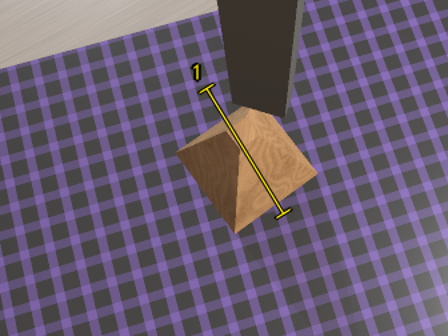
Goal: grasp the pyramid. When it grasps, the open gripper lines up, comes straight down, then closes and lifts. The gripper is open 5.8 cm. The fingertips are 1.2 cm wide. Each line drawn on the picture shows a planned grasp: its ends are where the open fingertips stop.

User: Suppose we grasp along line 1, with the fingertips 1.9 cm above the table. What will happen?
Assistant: It's held firmly, and lifts cleanly.
